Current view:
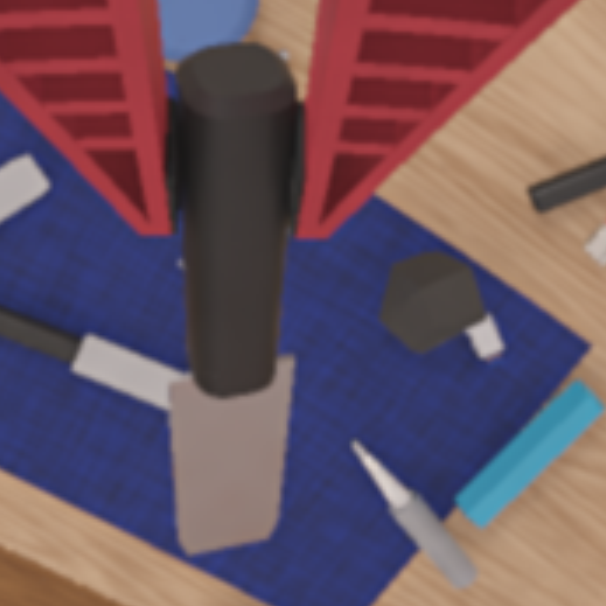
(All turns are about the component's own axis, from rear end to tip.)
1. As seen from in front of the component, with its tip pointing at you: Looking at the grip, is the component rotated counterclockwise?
No
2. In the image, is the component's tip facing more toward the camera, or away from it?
Away
